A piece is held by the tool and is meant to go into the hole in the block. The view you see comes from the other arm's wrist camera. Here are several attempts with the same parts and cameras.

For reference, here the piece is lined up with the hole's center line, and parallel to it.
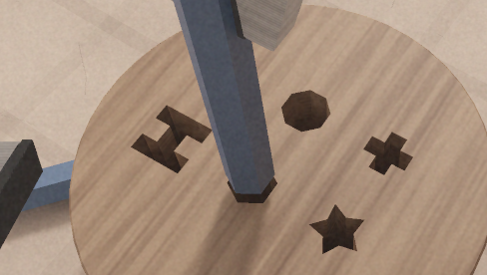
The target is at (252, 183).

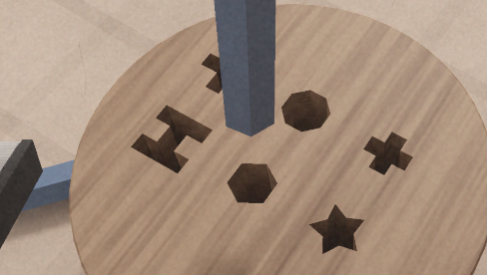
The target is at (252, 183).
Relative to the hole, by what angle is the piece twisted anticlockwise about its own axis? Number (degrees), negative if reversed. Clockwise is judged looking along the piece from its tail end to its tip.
-22

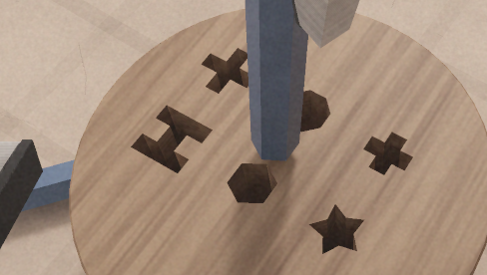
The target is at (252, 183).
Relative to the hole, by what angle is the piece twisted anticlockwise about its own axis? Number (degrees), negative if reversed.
0
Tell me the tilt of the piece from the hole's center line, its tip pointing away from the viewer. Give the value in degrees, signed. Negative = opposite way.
4

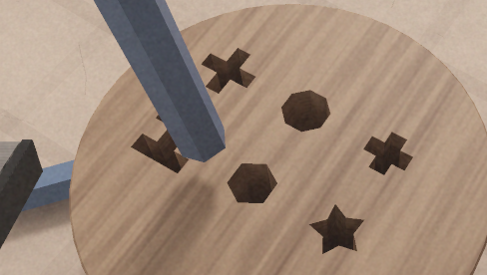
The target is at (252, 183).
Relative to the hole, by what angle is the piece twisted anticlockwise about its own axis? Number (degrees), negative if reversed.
-20
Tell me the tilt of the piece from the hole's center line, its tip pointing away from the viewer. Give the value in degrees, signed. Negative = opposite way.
-8

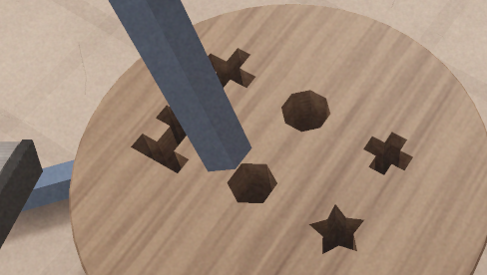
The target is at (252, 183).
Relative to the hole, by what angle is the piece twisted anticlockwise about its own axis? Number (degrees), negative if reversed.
0
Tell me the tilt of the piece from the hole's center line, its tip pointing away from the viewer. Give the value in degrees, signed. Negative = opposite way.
-12

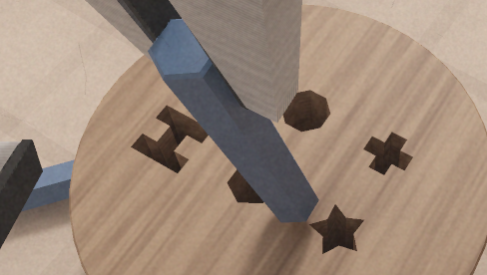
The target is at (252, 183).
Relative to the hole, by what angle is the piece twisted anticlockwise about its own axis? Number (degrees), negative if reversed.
0
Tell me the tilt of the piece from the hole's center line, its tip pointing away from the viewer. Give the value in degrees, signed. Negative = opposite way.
4

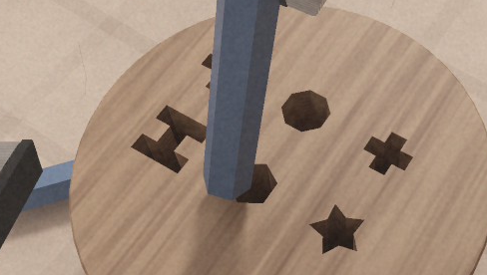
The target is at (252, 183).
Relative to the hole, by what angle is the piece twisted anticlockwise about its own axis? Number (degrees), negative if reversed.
-13
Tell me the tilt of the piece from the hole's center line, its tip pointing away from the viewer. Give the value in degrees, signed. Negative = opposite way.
-8

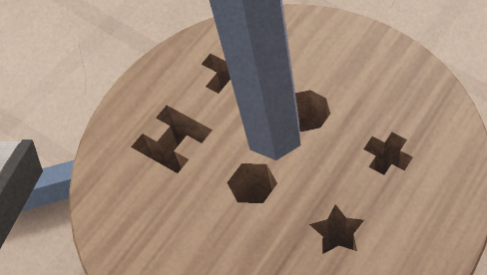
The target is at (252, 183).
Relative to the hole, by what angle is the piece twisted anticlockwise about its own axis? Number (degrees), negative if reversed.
-24
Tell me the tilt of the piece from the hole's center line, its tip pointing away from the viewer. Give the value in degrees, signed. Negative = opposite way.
1
